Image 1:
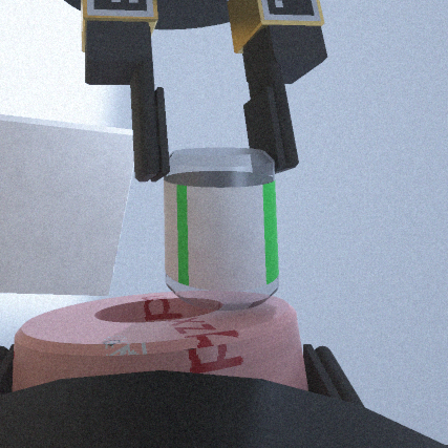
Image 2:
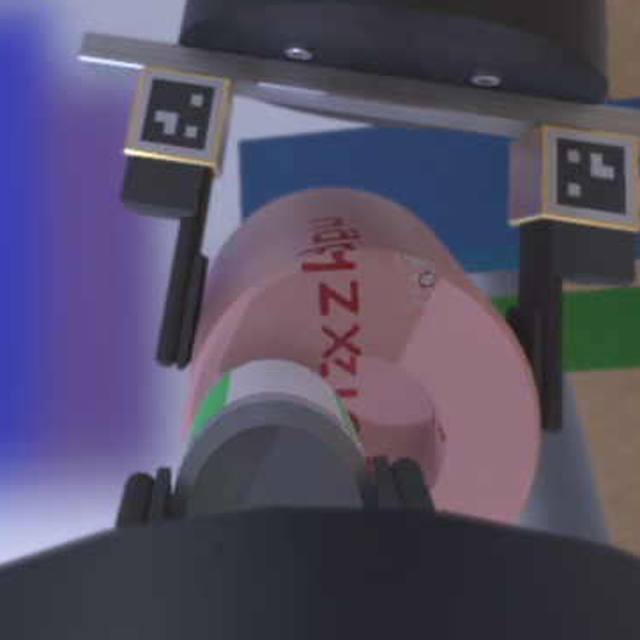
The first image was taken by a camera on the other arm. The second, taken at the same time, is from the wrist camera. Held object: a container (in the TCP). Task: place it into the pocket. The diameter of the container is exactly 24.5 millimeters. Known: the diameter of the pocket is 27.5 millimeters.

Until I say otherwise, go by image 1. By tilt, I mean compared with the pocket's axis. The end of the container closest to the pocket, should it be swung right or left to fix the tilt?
It should be swung right.
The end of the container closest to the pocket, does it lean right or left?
It leans left.
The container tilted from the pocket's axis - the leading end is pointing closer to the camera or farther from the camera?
farther
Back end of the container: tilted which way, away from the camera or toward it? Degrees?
Toward the camera, 14.3°
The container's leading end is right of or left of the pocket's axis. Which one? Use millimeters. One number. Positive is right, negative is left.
14
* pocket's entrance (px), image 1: [158, 308]
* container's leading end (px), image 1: [221, 289]
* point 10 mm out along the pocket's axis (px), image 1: [155, 258]
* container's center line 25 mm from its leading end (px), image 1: [218, 172]
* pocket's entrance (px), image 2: [358, 443]
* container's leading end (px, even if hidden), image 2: [271, 440]
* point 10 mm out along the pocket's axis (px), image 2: [368, 484]
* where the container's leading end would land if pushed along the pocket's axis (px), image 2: [271, 430]
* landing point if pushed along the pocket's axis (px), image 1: [223, 303]
